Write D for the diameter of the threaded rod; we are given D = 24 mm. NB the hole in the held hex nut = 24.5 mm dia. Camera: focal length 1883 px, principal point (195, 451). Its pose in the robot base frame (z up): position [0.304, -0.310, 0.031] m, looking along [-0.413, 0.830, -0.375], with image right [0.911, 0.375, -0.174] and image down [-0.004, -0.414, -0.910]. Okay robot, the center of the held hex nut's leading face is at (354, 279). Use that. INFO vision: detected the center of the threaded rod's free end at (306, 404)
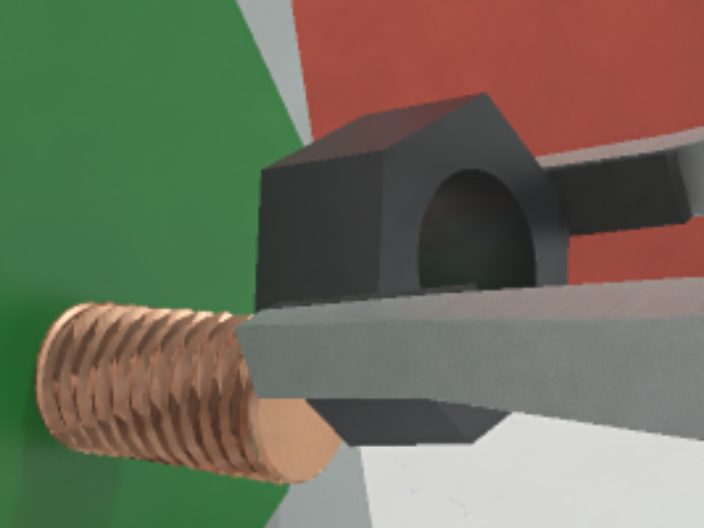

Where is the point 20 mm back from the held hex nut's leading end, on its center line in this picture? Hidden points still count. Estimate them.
(476, 267)
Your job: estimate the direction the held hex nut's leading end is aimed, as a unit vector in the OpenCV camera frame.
[-0.70, 0.01, 0.71]
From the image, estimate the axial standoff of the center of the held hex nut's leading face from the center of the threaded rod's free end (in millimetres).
14 mm
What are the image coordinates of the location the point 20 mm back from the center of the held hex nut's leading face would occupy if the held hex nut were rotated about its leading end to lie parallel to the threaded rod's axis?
(484, 289)
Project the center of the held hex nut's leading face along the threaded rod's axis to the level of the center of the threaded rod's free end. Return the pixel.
(273, 273)
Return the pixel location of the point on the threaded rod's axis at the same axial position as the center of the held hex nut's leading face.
(386, 414)
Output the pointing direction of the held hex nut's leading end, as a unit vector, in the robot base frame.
[-0.93, 0.32, -0.16]
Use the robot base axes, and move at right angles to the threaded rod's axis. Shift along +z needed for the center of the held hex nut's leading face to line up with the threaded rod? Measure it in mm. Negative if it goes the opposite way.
-20
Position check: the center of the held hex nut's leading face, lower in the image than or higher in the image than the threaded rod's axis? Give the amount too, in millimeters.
higher, 18 mm
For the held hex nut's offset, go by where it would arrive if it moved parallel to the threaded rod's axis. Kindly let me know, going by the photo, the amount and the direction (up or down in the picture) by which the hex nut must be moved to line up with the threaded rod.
Down, 18 mm
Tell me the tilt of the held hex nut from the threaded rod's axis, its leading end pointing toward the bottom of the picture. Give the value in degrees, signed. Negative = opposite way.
7
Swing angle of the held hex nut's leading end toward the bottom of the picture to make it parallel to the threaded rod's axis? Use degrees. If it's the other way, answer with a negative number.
-7
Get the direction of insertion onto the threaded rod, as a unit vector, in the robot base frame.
[-0.96, 0.29, 0.00]
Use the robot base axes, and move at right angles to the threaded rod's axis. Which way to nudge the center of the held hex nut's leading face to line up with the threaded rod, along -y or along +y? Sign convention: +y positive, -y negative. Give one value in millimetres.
2
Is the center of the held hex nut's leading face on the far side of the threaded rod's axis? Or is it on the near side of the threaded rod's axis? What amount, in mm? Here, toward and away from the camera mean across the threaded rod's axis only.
near side, 11 mm
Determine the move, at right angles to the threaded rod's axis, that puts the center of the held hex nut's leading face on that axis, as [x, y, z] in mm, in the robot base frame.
[0.7, 2.3, -20.4]
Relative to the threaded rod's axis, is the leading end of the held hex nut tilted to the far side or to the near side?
far side
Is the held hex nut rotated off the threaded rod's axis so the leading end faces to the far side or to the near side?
far side
